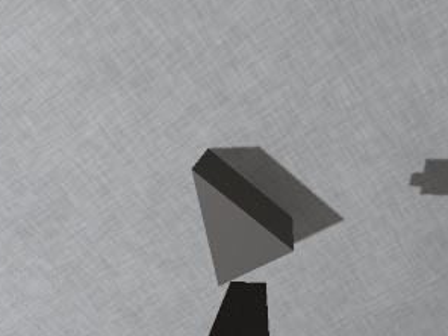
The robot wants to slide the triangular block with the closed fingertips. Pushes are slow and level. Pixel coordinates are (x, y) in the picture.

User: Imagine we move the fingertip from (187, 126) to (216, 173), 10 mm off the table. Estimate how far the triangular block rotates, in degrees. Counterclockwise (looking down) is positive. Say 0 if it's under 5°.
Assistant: 0
